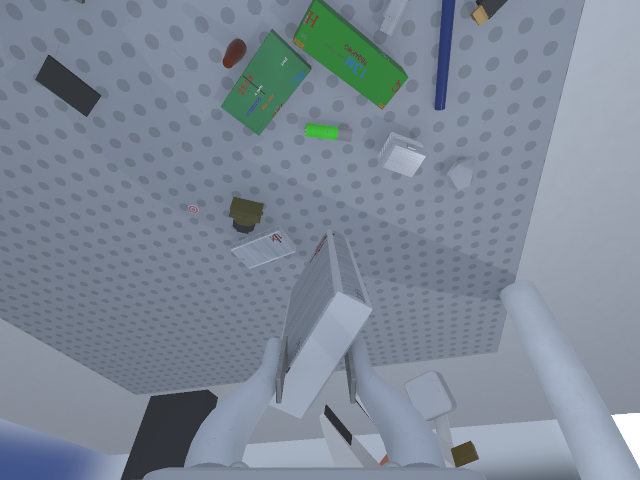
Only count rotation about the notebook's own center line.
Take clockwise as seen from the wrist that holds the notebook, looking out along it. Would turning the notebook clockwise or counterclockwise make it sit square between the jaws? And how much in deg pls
28.5° counterclockwise
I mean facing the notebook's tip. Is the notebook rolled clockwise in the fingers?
no
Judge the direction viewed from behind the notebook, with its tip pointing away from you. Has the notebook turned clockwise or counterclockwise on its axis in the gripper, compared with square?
clockwise
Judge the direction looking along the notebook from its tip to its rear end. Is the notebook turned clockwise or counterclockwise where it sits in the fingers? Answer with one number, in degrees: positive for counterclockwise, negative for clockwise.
+28.5
